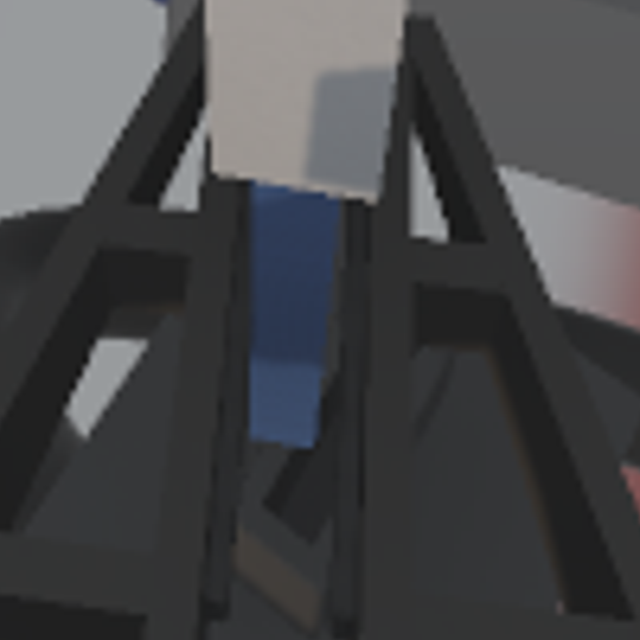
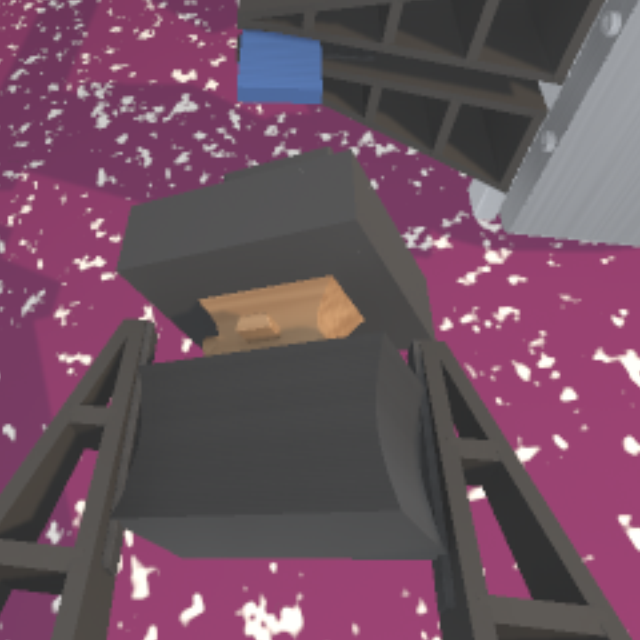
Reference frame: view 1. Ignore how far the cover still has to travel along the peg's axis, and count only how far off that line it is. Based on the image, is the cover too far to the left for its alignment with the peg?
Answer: No

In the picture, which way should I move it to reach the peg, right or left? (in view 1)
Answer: left

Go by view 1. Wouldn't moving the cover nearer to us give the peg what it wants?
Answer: No
